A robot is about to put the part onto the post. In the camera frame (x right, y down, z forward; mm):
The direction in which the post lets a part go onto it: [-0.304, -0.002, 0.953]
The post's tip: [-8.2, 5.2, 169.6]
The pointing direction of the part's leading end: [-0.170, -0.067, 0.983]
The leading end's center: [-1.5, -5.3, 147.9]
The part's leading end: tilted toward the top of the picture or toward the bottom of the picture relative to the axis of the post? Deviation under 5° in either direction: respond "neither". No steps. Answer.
neither
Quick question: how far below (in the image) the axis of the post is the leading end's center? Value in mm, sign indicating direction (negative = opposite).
-10.5
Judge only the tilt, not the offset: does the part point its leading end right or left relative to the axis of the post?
Right
